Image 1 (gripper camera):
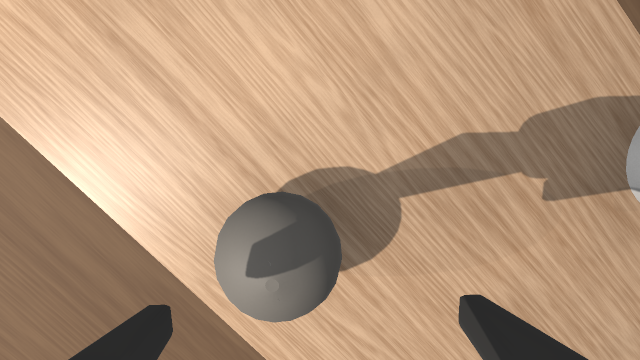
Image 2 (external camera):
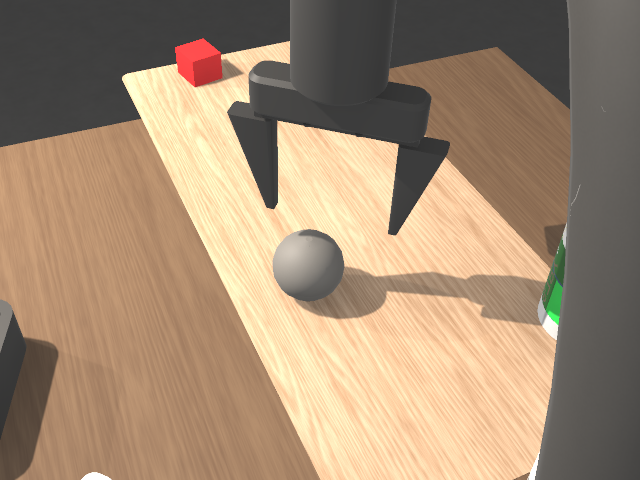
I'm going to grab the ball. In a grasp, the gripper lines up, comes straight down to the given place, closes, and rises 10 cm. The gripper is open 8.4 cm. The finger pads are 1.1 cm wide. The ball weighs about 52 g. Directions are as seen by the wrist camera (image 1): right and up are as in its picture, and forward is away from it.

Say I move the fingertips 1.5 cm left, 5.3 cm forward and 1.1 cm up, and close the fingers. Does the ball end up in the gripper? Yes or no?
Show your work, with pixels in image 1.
Open fingertips: [190, 244] and [376, 238]
Their height above the table: 2.3 cm
Way in: clear.
The fingers overlap it by 3.2 cm from their tips.
Width at the pads: 5.4 cm
Once gripped, the pads press on it head-on.
Weight: about 52 g
Center of mass: [279, 254], 0.4 cm horizontally from the middle of where it's gripped
The pads can hold that.
Answer: Yes
